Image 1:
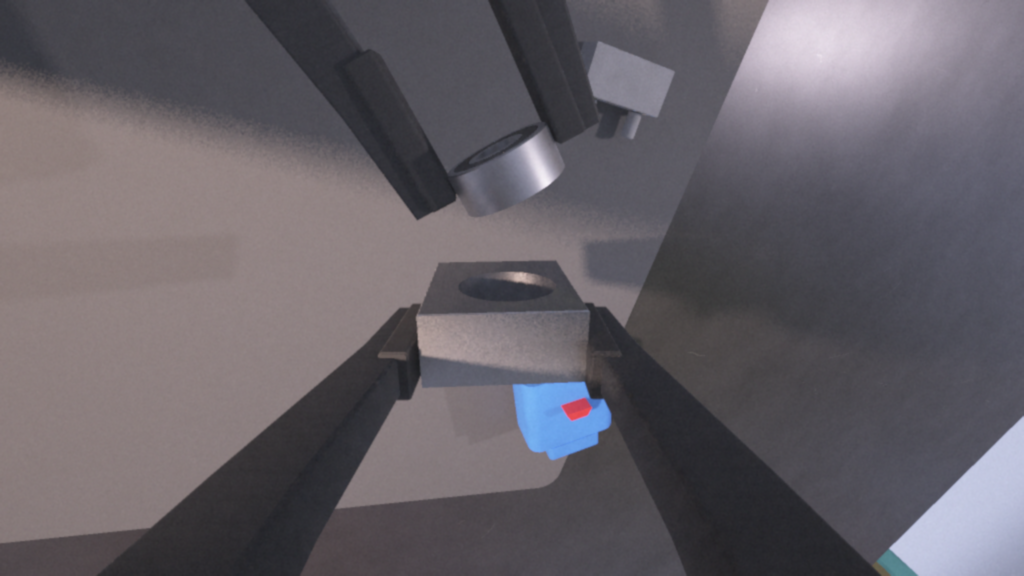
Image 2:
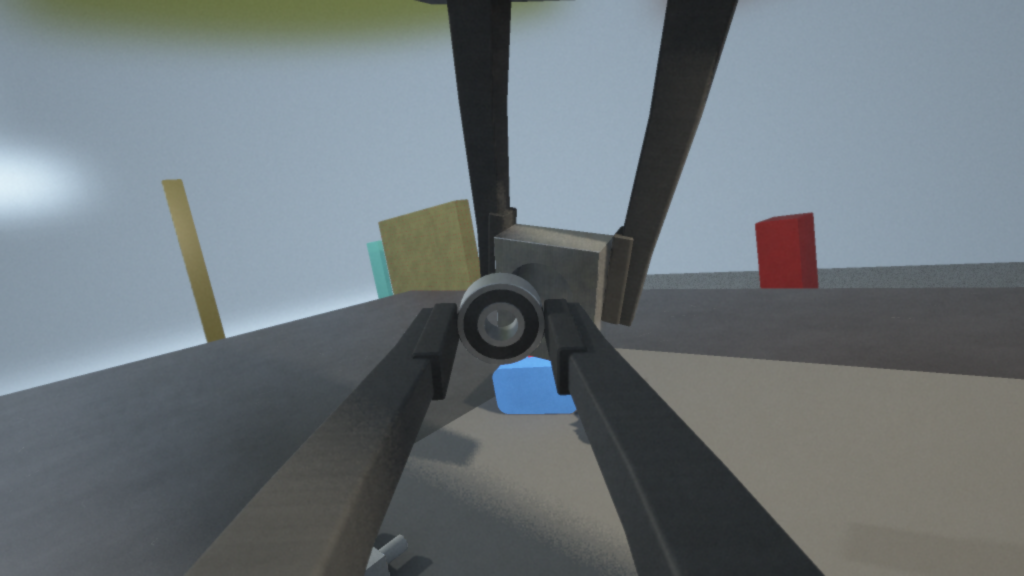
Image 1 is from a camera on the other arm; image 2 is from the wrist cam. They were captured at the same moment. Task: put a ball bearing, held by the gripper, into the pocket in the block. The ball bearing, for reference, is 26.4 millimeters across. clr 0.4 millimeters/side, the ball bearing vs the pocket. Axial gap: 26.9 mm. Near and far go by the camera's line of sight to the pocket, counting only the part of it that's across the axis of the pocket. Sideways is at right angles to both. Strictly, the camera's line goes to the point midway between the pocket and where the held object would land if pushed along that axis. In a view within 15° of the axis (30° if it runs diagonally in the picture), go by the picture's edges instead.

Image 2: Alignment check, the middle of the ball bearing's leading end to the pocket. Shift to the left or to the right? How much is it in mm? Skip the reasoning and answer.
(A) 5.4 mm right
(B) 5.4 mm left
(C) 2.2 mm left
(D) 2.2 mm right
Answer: A
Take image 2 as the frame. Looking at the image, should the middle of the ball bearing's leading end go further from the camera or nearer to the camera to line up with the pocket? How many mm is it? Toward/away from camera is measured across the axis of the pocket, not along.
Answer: 3.8 mm further
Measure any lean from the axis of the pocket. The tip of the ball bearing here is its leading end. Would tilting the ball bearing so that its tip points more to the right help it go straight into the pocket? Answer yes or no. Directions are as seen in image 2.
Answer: yes
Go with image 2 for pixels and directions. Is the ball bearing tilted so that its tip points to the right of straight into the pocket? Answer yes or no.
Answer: no
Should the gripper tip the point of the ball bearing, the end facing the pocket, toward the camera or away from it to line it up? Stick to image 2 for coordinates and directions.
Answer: Toward the camera
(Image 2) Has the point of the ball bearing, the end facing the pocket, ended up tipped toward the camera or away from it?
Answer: Away from it
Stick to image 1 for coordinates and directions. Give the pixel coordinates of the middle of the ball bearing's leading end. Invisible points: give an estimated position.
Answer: (515,188)
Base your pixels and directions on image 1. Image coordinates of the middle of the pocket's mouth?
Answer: (507,285)
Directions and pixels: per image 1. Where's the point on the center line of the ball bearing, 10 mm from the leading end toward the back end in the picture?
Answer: (496,151)
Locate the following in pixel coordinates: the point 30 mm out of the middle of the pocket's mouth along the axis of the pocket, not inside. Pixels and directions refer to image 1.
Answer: (506,174)
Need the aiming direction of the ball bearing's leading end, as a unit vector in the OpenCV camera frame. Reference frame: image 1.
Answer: [0.45, 0.79, 0.42]
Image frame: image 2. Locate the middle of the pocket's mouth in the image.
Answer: (538,297)
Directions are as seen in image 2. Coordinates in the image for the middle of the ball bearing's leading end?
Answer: (501,312)
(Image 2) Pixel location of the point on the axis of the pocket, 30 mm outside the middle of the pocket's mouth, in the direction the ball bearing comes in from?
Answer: (502,335)
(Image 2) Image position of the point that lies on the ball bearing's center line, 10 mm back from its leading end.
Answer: (501,324)
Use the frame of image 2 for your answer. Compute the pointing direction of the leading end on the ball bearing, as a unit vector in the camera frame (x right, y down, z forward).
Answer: [-0.02, -0.30, 0.95]
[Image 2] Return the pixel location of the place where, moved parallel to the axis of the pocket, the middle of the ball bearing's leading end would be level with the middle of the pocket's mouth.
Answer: (534,280)
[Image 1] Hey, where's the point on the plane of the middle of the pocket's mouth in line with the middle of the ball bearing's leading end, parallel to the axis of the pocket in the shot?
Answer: (515,292)
